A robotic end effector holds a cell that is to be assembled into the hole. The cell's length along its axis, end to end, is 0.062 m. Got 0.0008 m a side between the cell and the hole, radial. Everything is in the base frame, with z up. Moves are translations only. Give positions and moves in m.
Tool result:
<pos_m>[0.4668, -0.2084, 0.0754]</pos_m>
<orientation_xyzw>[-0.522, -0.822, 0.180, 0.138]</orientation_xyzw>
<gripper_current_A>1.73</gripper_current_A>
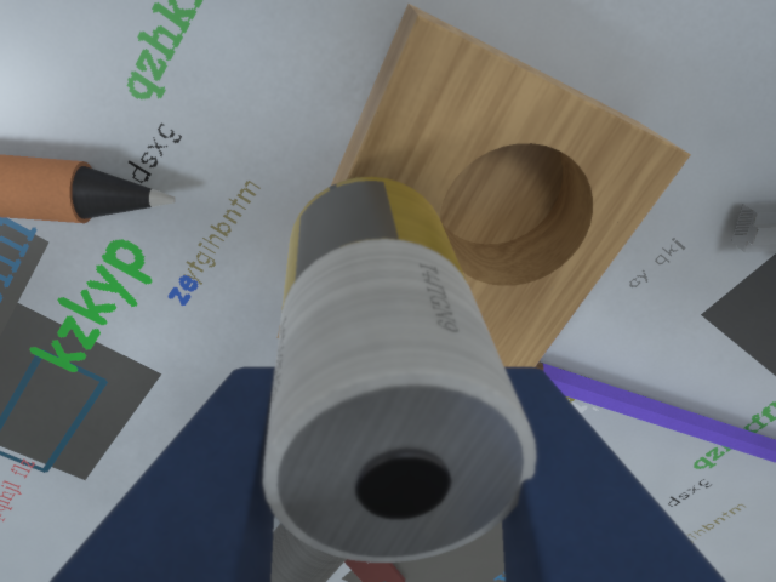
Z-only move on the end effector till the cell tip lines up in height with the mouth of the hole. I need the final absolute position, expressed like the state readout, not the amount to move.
[0.4668, -0.2084, 0.0669]
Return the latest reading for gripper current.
1.73 A
